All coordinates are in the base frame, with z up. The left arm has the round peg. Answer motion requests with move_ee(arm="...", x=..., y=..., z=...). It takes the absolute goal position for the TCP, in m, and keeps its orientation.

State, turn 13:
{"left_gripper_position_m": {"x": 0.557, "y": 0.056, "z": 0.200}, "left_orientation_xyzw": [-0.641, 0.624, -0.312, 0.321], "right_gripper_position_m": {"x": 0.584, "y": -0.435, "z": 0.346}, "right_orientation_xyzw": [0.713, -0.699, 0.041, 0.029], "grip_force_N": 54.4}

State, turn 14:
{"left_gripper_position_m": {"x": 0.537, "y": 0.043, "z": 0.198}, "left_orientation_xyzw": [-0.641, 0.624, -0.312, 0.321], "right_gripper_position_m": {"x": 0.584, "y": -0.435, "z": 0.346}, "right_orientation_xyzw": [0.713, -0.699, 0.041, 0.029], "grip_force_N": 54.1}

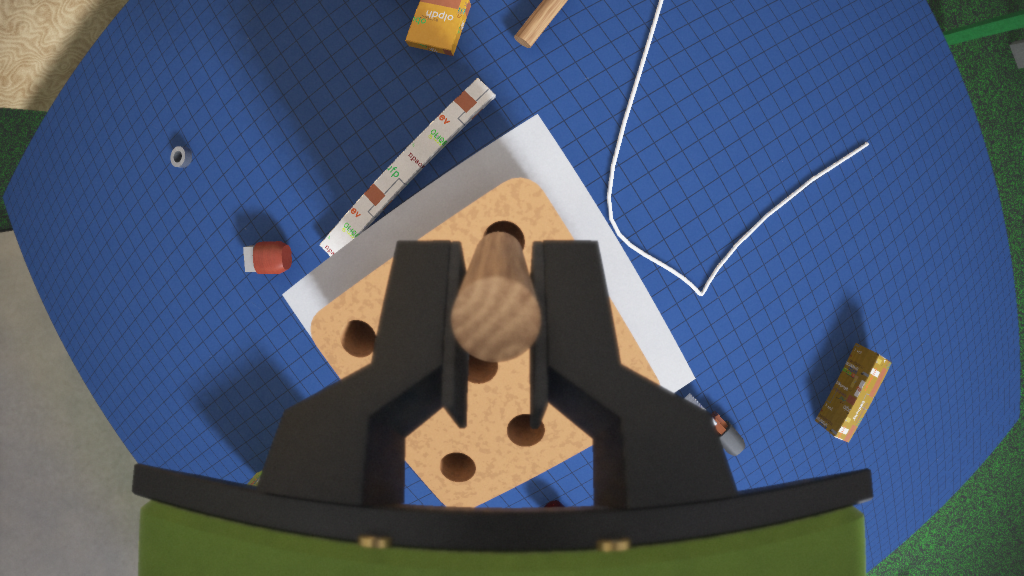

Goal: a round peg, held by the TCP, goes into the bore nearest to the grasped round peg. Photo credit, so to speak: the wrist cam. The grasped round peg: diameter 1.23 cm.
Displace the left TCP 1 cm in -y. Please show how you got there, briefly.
Now at {"x": 0.537, "y": 0.043, "z": 0.198}
Move by {"x": 0.000, "y": -0.010, "z": 0.000}
x: 0.537 + 0.000 = 0.537
y: 0.043 - 0.010 = 0.033
z: 0.198 + 0.000 = 0.198
Answer: move_ee(arm="left", x=0.537, y=0.033, z=0.198)
